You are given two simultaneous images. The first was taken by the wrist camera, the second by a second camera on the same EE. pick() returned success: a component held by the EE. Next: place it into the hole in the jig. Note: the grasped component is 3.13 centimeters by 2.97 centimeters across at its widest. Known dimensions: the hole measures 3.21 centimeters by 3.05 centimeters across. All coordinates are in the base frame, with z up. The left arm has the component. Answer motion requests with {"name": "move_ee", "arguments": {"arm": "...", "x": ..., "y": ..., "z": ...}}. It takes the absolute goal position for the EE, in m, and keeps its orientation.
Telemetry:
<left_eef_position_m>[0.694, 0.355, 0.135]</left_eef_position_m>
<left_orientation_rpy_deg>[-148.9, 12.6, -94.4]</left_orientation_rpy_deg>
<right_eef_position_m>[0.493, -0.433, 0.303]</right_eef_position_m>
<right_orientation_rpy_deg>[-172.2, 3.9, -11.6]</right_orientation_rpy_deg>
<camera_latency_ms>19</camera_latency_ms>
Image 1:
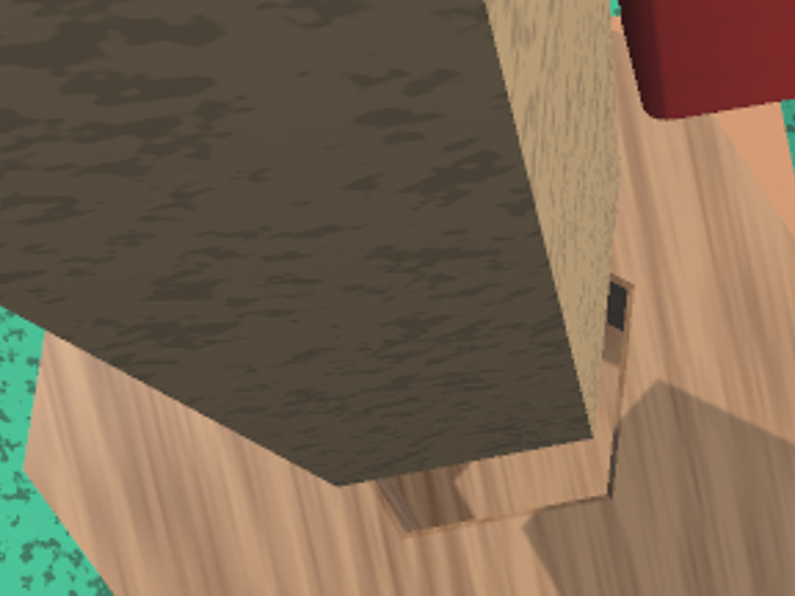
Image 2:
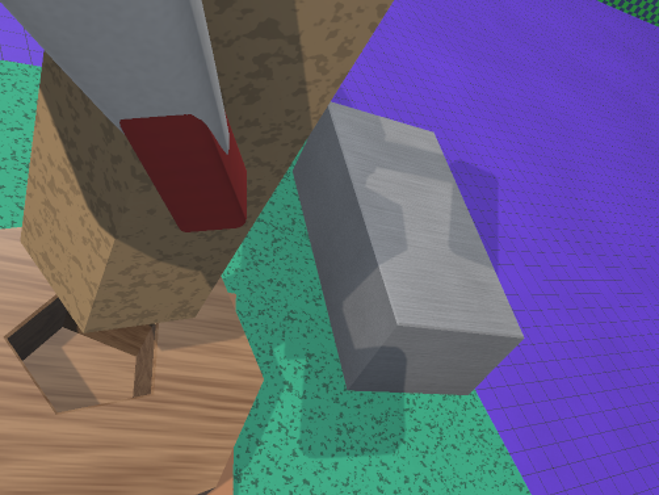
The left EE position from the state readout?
[0.694, 0.355, 0.135]
